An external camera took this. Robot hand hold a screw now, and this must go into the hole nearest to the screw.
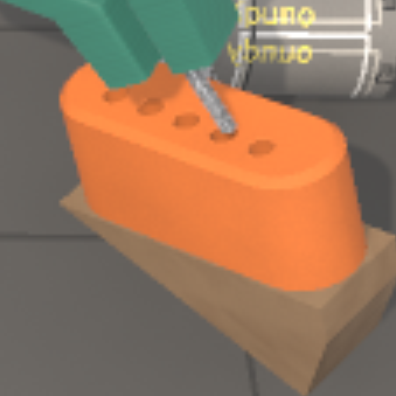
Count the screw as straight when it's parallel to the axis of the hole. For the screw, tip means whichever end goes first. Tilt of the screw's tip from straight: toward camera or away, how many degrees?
Toward, 10°

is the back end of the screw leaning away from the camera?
yes

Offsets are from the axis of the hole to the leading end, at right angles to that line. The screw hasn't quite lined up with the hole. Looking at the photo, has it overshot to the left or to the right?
It has overshot to the right.

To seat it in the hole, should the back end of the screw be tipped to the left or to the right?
right

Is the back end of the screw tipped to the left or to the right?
left
